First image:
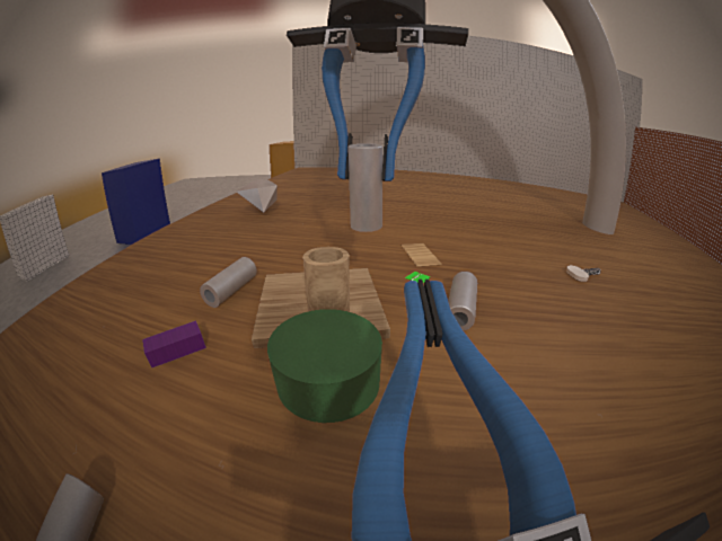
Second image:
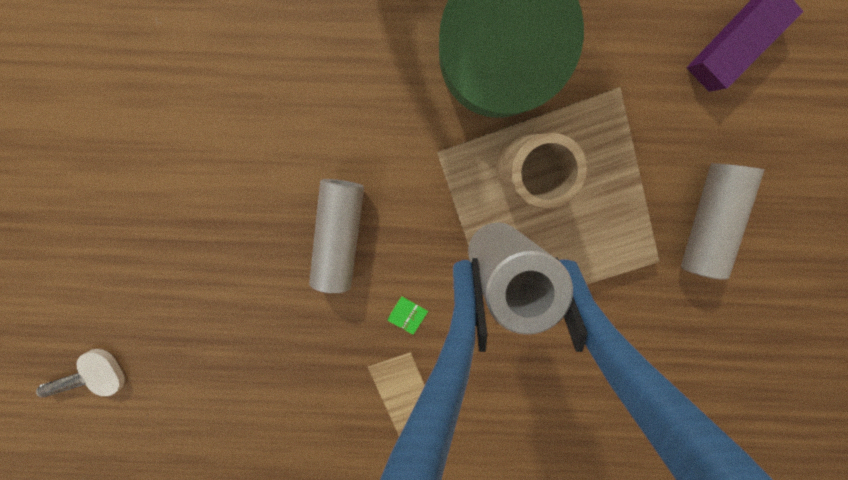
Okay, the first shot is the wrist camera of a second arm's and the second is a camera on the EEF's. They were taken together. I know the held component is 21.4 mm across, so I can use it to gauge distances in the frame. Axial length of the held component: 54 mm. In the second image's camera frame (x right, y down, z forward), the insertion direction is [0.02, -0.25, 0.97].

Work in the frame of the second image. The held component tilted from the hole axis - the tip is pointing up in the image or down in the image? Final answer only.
Down
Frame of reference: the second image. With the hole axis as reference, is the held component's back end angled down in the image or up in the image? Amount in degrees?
Up, 4°
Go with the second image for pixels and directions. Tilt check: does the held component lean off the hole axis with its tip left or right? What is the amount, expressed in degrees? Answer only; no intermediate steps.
Left, 1°
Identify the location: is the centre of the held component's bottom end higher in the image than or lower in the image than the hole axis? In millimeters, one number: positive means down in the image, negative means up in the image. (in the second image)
28.4
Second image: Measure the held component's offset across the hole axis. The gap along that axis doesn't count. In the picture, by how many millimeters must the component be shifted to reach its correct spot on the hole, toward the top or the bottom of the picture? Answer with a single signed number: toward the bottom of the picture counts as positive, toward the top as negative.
-28.4 mm
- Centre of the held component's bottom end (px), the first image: [366, 225]
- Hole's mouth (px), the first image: [325, 255]
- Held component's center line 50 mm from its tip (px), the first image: [365, 151]
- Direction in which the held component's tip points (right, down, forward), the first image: [0.02, 0.86, 0.51]
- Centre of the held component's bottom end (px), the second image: [496, 250]
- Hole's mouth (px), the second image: [549, 171]
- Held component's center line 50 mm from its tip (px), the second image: [526, 289]
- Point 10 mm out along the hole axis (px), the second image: [556, 173]
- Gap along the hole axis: 11.1 mm
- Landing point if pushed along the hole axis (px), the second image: [493, 243]
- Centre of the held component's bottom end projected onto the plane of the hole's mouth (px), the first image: [366, 240]
